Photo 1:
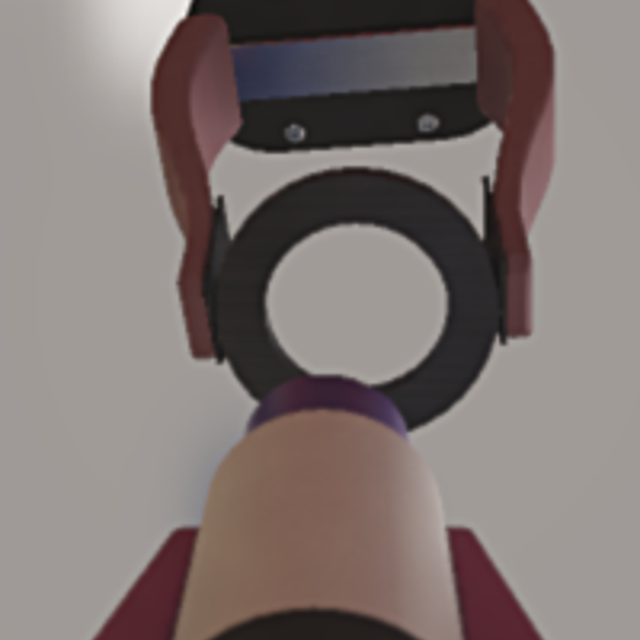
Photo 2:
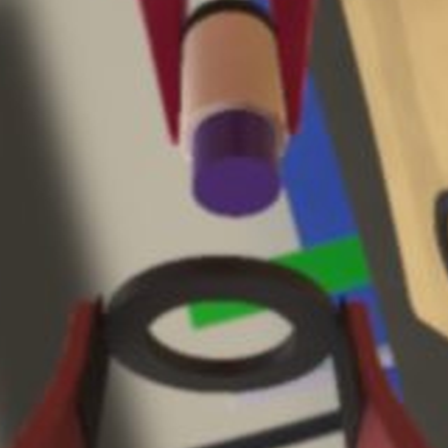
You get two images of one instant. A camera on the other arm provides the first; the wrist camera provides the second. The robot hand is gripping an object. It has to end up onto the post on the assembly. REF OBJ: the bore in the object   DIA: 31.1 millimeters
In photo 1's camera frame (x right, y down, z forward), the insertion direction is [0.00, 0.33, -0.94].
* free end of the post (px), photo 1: [325, 450]
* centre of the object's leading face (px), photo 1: [356, 313]
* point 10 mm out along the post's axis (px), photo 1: [326, 419]
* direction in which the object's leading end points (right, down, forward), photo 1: [-0.03, 0.33, -0.94]
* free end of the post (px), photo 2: [236, 188]
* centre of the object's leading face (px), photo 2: [221, 322]
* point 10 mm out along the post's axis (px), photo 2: [238, 218]
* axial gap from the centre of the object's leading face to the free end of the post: 42.0 mm
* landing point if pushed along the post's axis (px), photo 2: [217, 177]
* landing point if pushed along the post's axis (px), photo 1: [359, 420]

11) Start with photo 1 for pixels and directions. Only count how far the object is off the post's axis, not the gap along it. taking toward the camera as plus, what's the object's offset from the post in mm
+4.6 mm

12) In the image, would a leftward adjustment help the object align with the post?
Yes

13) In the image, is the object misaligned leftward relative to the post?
No
